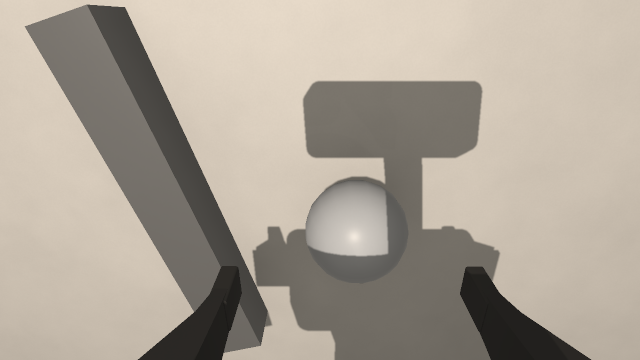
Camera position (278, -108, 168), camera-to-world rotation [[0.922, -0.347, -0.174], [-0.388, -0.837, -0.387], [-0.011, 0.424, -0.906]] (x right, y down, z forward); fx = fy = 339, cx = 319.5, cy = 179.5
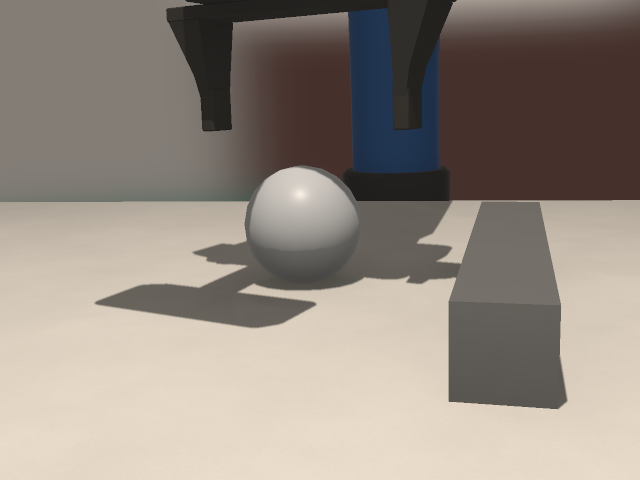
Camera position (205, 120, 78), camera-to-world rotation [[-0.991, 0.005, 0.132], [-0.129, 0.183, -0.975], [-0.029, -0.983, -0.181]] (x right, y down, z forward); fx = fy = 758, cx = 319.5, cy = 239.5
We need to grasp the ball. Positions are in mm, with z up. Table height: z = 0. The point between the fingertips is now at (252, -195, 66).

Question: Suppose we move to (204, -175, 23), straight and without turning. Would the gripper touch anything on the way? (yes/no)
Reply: yes

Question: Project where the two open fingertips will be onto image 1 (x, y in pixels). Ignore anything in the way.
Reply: (155, 220) and (325, 220)
